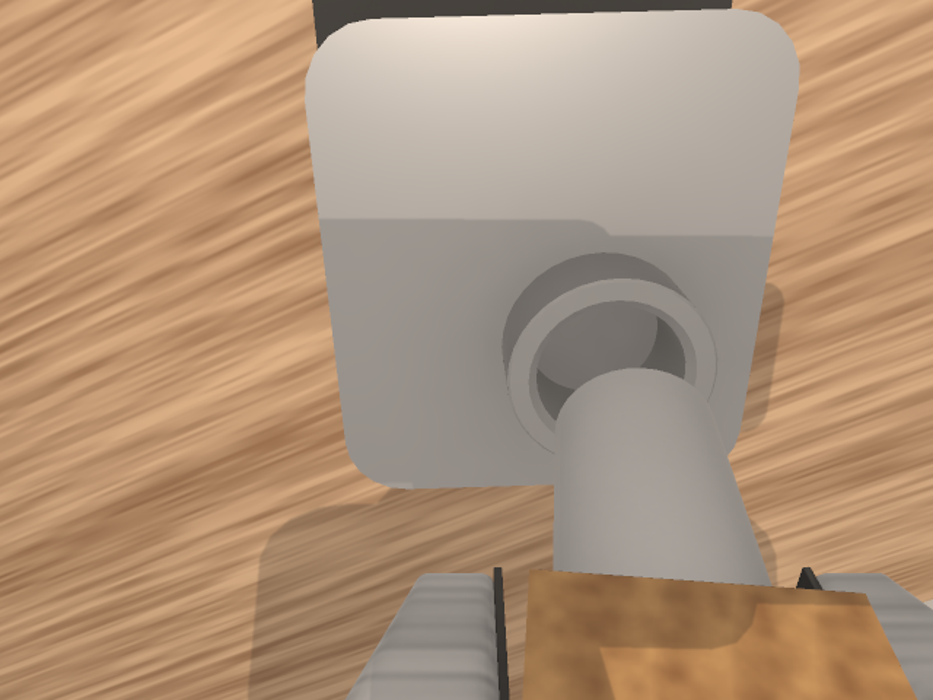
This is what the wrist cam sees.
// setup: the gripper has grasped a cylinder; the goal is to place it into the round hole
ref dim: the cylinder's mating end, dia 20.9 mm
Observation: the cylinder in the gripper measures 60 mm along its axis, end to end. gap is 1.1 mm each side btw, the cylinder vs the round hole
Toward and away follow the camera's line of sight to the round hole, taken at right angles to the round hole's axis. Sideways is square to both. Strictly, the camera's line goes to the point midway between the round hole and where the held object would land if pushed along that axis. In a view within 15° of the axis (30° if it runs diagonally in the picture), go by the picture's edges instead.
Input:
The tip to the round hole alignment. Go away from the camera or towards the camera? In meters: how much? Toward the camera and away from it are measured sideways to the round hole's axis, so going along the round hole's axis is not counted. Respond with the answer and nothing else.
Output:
0.000 m

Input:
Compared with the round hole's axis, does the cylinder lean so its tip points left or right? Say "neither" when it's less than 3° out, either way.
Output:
Right

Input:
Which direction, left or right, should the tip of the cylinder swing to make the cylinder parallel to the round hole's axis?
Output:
Left

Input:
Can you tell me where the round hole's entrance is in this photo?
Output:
(612, 379)

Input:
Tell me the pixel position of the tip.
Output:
(633, 435)

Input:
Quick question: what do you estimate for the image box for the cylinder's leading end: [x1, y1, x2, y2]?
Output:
[555, 368, 715, 495]

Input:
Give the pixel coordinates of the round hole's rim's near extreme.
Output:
(584, 316)

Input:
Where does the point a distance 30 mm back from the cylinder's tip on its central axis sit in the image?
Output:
(663, 621)

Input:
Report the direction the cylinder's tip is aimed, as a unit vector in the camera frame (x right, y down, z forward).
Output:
[0.12, -0.48, 0.87]

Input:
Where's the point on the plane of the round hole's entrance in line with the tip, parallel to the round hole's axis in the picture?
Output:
(609, 381)

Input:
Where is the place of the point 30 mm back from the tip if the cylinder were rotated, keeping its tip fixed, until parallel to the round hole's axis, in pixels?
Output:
(709, 608)

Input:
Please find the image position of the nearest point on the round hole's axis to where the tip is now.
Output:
(637, 433)
